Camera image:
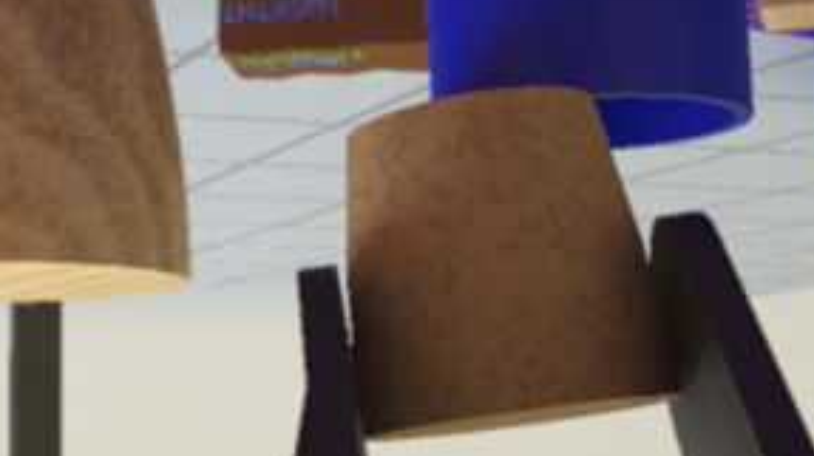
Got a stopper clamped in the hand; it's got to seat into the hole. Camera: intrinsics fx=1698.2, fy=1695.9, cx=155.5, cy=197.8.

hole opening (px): (588, 125)
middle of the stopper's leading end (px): (468, 122)
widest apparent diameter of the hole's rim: 290 px
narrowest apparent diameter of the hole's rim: 51 px
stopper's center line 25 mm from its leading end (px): (517, 415)
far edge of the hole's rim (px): (585, 149)
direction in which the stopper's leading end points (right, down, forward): [-0.13, -0.97, 0.20]
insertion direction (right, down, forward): [-0.01, -0.99, 0.15]
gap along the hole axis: 1 mm
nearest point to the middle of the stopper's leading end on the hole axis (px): (589, 141)

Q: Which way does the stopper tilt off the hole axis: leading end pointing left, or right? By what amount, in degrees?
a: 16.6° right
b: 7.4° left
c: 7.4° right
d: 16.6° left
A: b

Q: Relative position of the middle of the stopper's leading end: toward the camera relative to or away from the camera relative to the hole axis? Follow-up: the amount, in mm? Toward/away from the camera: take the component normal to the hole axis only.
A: toward, 12 mm

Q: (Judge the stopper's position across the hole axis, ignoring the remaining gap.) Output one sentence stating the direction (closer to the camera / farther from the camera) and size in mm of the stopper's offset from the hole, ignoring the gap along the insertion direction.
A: The stopper is 12 mm closer to the camera.

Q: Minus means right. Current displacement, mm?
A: 10 mm

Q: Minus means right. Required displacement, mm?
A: -10 mm

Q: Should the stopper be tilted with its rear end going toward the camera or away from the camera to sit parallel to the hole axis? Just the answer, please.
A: away

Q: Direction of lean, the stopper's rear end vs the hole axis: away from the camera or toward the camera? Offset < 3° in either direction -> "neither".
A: neither
